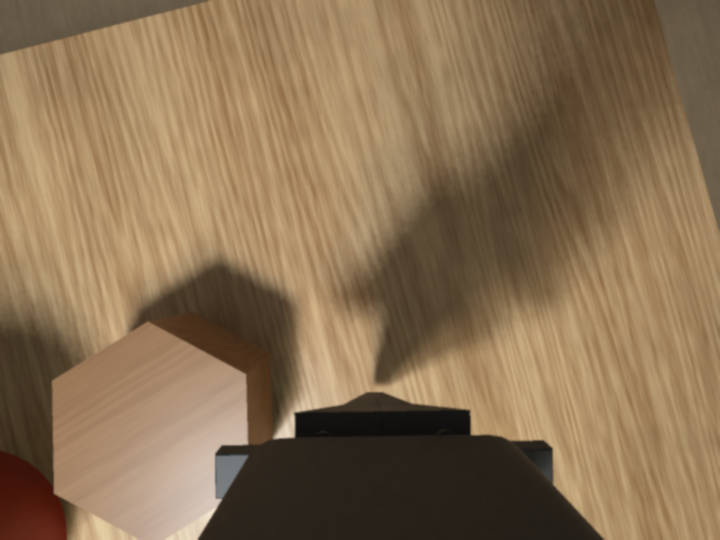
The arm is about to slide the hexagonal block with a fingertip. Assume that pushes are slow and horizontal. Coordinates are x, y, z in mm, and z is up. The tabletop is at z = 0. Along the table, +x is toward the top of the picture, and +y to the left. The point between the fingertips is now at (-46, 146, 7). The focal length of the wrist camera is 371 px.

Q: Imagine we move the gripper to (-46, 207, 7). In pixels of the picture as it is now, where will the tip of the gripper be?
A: (239, 396)

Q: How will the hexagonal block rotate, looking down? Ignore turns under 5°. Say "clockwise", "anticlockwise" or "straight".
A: straight
